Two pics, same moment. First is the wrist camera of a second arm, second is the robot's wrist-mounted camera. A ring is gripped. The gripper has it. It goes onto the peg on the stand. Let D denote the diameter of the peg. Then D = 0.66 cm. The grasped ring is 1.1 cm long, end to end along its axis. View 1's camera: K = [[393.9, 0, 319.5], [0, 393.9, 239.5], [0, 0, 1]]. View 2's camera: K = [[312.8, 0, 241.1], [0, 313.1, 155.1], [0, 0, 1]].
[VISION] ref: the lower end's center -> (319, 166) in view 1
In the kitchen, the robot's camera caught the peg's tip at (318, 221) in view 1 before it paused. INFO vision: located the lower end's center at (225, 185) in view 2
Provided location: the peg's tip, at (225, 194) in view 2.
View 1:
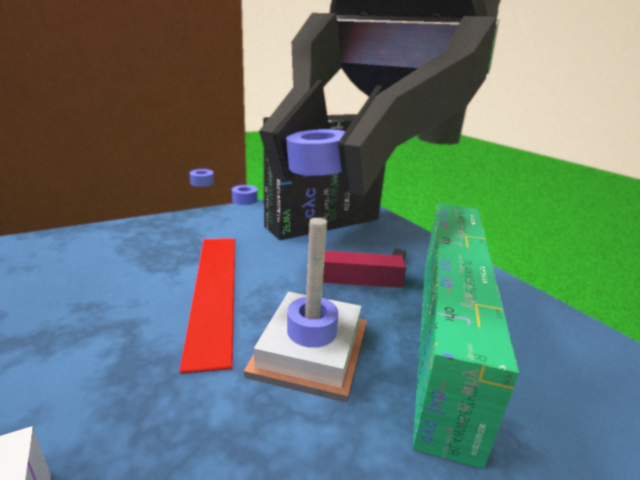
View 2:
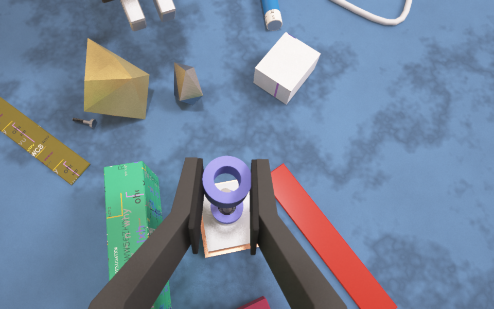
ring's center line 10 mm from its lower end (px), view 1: (318, 138)
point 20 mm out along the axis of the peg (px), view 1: (321, 170)
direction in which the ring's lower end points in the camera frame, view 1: [0.05, 0.89, 0.45]
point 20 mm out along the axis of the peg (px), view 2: (224, 186)
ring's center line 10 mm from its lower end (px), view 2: (227, 179)
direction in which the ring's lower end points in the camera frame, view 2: [-0.11, 0.36, 0.93]
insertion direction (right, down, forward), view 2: [-0.02, 0.31, 0.95]
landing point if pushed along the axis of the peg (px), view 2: (226, 194)
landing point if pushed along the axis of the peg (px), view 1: (316, 220)

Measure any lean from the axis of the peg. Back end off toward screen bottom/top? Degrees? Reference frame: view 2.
Toward screen top, 4°

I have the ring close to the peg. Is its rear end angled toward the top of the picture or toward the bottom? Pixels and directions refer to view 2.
Top

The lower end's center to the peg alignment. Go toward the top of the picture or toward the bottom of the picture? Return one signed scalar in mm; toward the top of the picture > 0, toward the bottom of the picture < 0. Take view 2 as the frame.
0.0

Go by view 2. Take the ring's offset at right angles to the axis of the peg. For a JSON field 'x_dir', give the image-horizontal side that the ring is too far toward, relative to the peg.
right

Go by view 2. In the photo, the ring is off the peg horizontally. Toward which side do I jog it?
The left side

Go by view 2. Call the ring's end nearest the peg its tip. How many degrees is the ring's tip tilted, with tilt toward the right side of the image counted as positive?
-5°

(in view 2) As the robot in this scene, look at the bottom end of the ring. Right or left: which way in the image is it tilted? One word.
left
